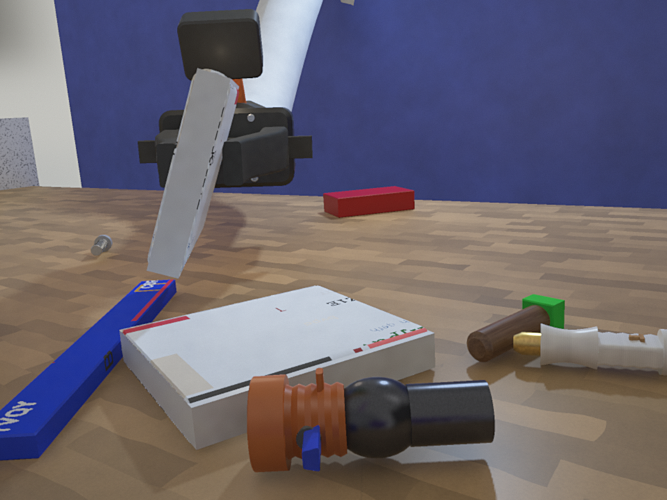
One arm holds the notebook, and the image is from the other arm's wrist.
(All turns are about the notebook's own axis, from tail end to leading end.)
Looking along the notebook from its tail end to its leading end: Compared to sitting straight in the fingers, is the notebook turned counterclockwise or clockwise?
Counterclockwise
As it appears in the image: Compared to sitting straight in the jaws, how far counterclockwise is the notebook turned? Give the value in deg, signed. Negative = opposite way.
-18.5
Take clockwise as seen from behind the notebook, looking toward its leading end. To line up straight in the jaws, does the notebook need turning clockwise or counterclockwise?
Clockwise
